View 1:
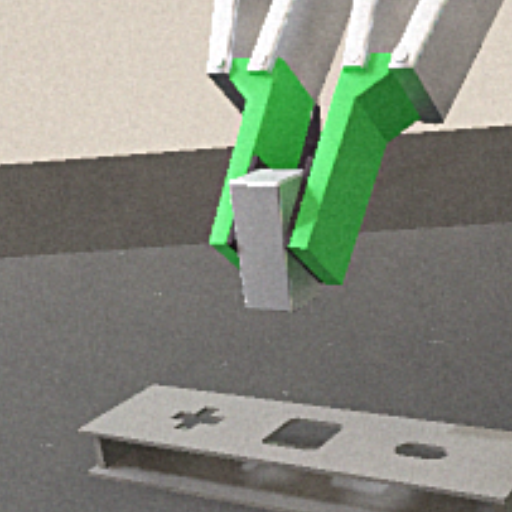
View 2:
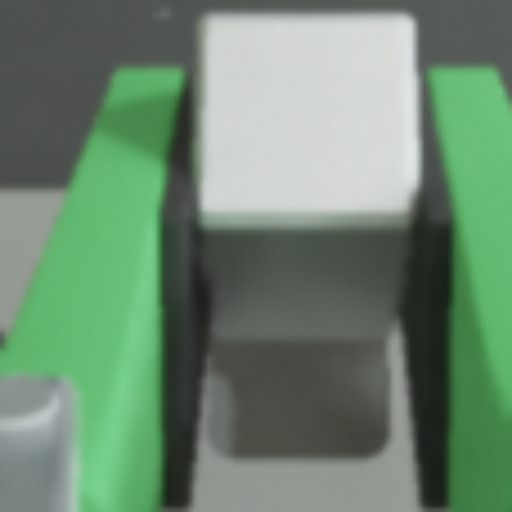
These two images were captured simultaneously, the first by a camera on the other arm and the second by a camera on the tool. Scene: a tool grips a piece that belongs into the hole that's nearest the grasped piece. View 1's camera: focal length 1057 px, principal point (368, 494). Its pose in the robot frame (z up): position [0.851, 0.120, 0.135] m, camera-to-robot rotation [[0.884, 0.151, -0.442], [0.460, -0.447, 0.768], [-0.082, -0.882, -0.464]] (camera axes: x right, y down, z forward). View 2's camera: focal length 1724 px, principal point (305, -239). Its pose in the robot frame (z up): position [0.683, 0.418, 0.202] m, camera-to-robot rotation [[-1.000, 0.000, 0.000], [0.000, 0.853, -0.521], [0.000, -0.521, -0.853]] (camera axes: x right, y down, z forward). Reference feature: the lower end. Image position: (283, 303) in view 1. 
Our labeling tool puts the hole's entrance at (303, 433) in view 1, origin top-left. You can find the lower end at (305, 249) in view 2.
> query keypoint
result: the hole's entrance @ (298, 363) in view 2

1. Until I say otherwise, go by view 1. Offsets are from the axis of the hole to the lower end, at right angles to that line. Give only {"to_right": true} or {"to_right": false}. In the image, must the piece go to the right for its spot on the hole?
{"to_right": true}

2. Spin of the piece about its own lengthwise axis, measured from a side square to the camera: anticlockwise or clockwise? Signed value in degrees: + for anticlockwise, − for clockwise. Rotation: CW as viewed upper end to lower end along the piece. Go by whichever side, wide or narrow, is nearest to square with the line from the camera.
-34

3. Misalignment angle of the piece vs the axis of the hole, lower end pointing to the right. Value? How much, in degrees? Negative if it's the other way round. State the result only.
0
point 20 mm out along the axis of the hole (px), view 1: (296, 374)
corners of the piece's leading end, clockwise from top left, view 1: (248, 309), (275, 293), (318, 297), (292, 312)
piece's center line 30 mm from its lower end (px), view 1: (271, 200)
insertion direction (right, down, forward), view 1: [0.08, 0.88, 0.46]
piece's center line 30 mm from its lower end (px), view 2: (305, 142)
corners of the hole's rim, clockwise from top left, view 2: (210, 271), (387, 271), (391, 459), (205, 459)
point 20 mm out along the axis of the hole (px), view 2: (298, 320)
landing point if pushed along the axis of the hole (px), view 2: (305, 354)
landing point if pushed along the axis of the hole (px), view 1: (299, 434)
